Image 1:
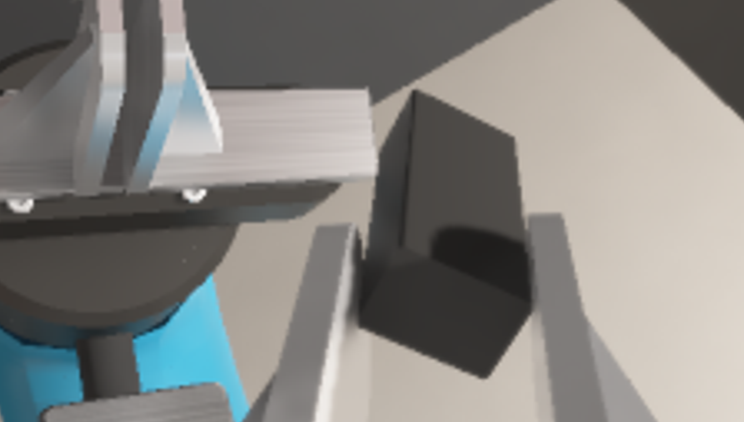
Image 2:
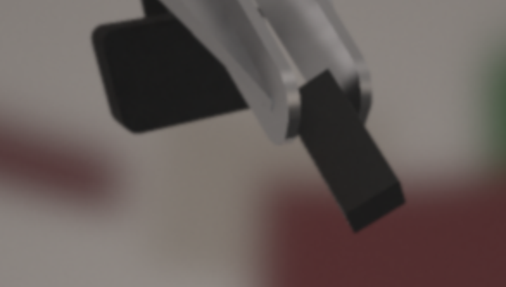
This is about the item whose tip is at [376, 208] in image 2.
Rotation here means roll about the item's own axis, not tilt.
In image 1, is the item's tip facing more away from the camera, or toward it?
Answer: away
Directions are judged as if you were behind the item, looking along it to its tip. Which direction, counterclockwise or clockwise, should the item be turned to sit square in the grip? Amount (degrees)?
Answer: counterclockwise, 31.0°
